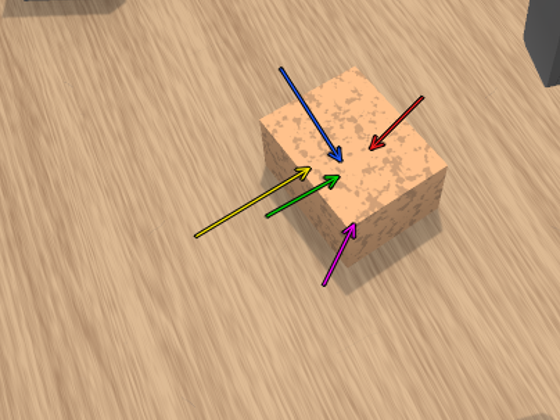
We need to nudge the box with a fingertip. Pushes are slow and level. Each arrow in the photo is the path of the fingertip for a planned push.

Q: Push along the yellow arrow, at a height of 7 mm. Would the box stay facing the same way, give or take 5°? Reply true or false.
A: false

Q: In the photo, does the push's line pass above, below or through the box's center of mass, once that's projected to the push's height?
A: Above it

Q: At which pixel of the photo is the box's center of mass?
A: (351, 165)

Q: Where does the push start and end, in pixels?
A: From (196, 236) to (308, 168)
